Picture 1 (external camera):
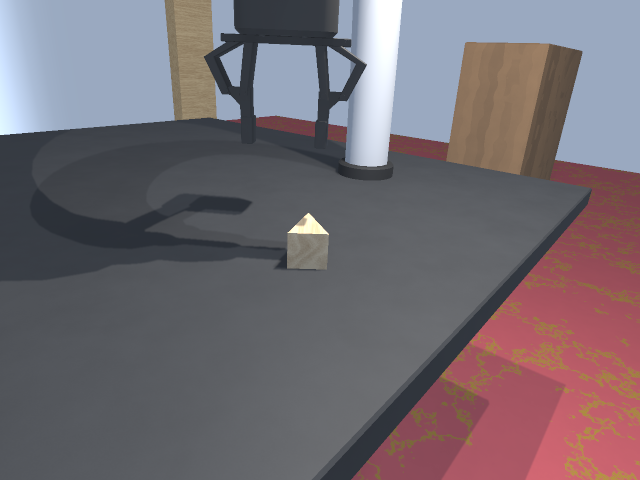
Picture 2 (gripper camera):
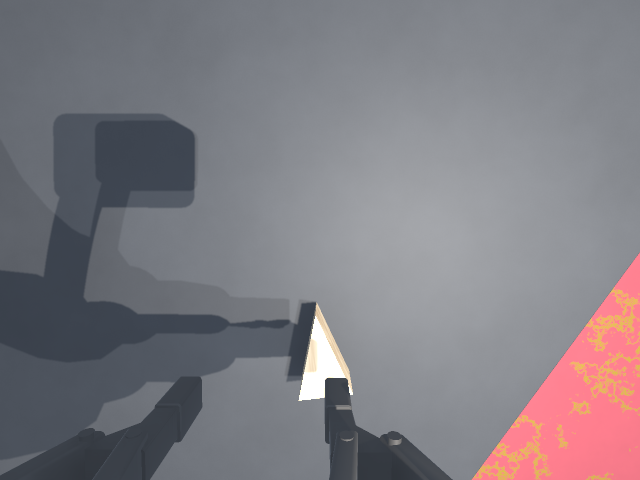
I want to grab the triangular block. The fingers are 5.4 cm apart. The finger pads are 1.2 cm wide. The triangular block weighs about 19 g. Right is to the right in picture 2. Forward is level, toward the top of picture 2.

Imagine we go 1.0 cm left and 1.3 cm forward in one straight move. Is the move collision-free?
Yes
